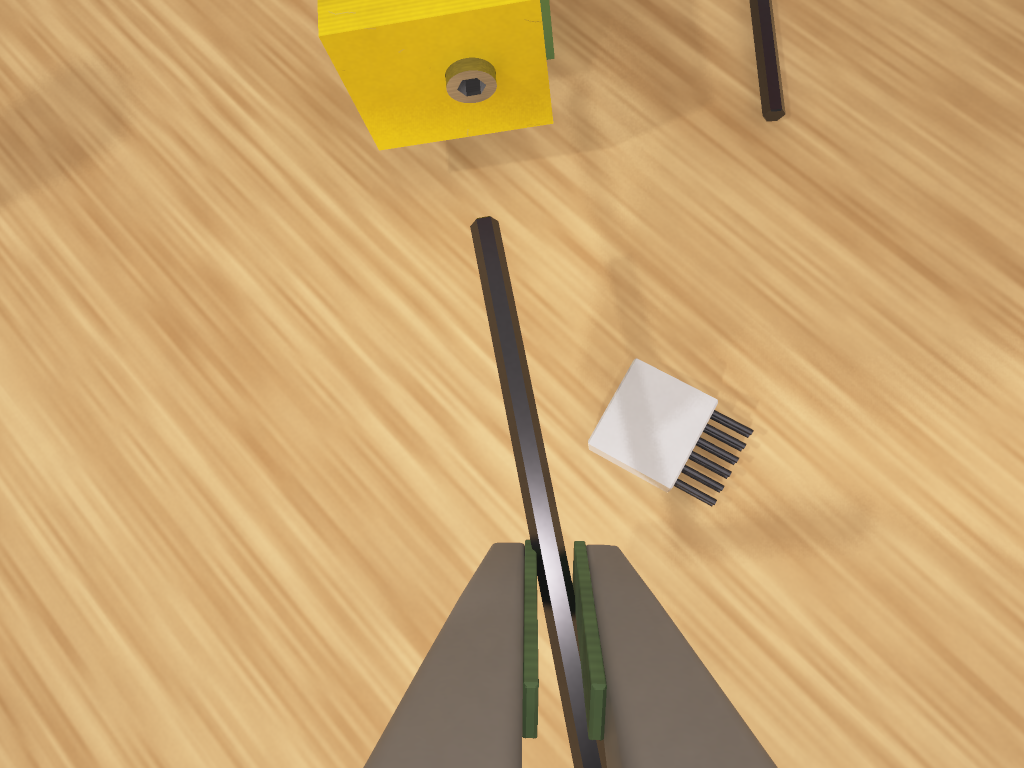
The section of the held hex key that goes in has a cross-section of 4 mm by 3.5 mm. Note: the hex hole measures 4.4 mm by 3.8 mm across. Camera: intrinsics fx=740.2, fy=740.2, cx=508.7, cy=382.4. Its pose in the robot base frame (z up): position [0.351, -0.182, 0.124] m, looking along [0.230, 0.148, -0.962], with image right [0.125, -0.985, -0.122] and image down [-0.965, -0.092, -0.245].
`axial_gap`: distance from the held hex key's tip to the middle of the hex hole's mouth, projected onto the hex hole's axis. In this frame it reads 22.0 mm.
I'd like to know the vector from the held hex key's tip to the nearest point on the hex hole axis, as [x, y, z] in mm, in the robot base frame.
[0.0, 0.0, 0.0]
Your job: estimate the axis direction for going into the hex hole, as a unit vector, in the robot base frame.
[0.98, 0.22, 0.00]
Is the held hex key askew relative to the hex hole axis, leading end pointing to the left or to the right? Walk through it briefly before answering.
Leading end at (483, 222)
50 mm back along its center line: (555, 585)
If it were straight, that would be at (518, 590)
The difference has a component of 38.0 px to the right
At about 8.16 px/mm, that's 38.0 / 8.16 = 4.7 mm
Its back end leans asin(4.7 / 50) = 5° that way, so its leading end points to the left
Answer: left
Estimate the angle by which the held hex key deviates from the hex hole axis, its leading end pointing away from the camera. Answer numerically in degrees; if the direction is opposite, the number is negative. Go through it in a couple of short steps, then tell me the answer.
If it were straight, the held hex key would be seen about 63° from end-on
It's seen about 62° from end-on
Its back end leans 63 - 62 = 1° nearer to the camera, so its leading end points further from the camera
Answer: +1
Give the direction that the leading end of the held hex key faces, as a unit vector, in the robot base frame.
[0.95, 0.31, -0.01]
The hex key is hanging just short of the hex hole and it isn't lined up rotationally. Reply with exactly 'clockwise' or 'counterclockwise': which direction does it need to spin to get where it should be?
counterclockwise
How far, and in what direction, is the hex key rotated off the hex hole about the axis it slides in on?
6 degrees clockwise
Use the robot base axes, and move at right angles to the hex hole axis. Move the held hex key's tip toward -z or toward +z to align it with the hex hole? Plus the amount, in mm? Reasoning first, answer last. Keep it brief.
Move to the right ≈ 0.0 mm, along [0.22, -0.97, -0.11]
Move further from the camera ≈ 0.0 mm, along [-0.02, 0.11, -0.99]
z: 0.0 × -0.11 + 0.0 × -0.99 = 0.0 mm
Answer: 0.0 mm
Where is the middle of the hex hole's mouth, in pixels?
(471, 87)
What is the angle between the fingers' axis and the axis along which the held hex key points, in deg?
59°
